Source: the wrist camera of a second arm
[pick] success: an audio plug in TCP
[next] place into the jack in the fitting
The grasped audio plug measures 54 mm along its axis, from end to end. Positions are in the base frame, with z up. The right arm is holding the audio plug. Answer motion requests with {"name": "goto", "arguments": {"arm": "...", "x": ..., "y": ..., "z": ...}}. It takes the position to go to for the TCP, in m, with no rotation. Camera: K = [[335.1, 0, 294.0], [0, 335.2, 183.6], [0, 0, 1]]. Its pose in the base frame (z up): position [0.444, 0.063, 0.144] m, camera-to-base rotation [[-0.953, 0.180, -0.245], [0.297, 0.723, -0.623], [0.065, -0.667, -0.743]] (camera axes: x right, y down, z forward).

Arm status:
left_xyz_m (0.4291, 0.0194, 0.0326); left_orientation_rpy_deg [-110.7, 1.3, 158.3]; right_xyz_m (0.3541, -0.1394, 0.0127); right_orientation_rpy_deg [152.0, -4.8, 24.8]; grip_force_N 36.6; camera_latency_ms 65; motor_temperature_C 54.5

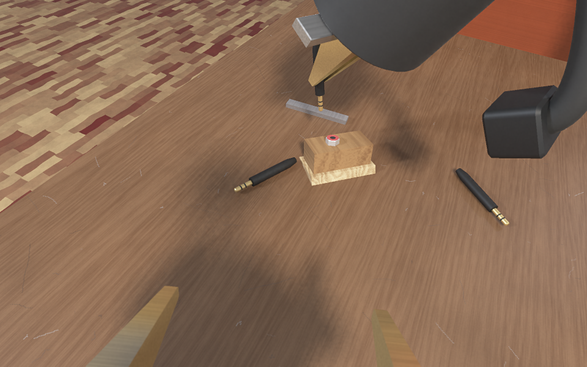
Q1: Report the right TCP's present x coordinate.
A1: 0.3541 m
